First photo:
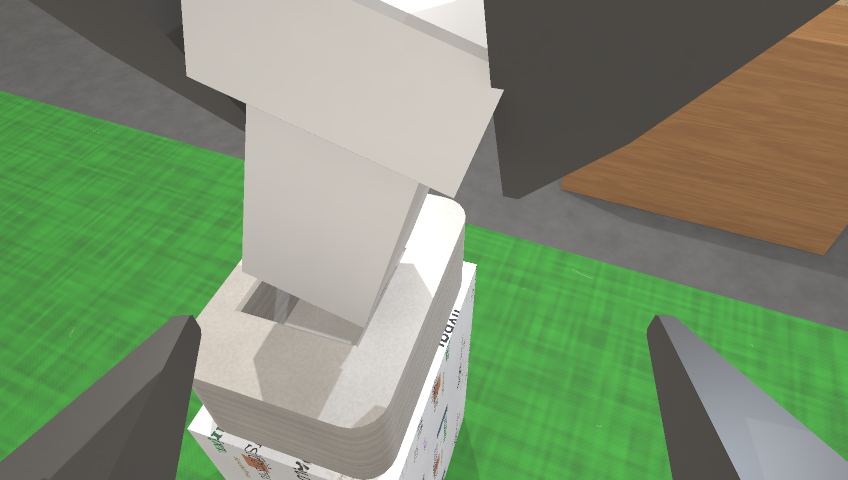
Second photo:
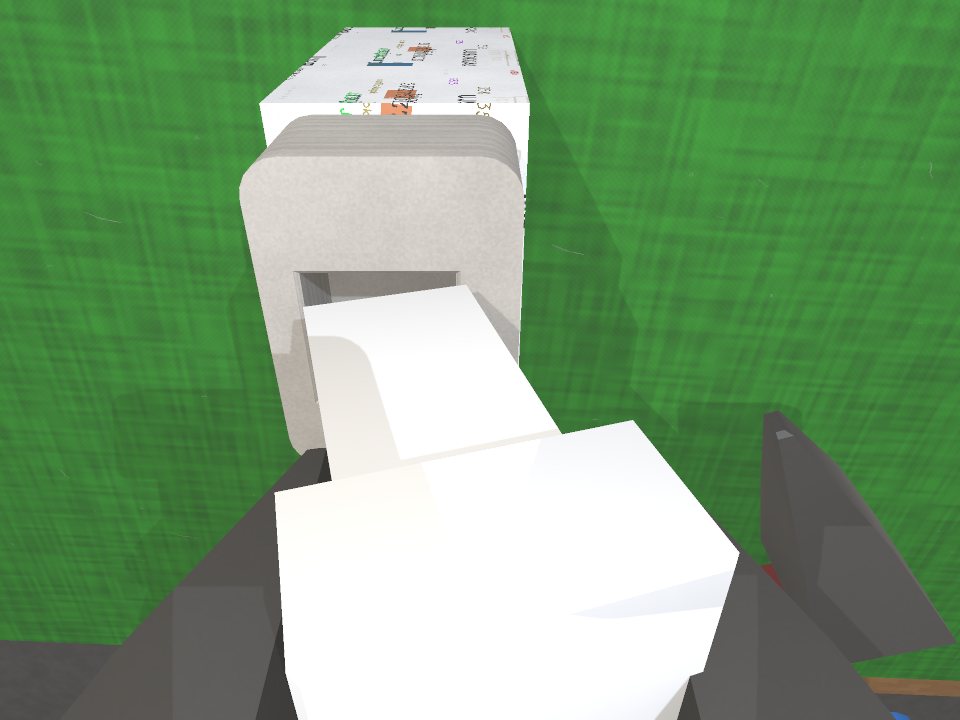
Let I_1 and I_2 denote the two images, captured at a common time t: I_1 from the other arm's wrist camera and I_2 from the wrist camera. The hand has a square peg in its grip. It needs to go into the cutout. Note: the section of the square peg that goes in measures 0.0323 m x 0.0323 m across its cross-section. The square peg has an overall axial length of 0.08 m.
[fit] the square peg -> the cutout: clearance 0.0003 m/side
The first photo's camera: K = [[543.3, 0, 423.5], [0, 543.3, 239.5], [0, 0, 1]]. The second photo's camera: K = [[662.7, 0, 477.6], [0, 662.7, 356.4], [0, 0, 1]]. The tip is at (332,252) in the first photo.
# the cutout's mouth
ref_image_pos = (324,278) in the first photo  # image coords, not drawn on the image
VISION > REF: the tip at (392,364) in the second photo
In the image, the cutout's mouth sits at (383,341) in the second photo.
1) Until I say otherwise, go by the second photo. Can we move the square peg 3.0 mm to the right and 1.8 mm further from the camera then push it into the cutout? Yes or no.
No. That move goes the wrong way. Swing the square peg's back end 16° to the left and 5° further from the camera, pivoting on its tip. Move the square peg 3.0 mm to the left and 1.8 mm further from the camera. Then push it straight in.

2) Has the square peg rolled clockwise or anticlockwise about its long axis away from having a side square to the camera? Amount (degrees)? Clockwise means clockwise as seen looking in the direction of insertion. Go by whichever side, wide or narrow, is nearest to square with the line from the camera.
12° clockwise
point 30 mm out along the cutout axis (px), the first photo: (305,195)
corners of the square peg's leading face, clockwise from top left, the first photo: (304,188), (409,237), (364,328), (241,271)
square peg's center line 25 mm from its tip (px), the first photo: (347,187)
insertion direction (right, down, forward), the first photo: [0.02, 0.69, 0.73]
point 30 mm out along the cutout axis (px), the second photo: (363,429)
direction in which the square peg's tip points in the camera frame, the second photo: [-0.29, -0.52, 0.81]
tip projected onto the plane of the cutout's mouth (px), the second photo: (397,337)
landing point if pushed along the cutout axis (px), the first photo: (337,278)

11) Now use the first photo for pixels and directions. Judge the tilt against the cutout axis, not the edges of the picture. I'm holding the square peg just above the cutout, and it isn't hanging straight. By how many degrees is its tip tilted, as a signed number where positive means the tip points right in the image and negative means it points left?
-14°

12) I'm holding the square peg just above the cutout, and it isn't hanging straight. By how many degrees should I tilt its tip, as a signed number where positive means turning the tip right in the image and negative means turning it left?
14°
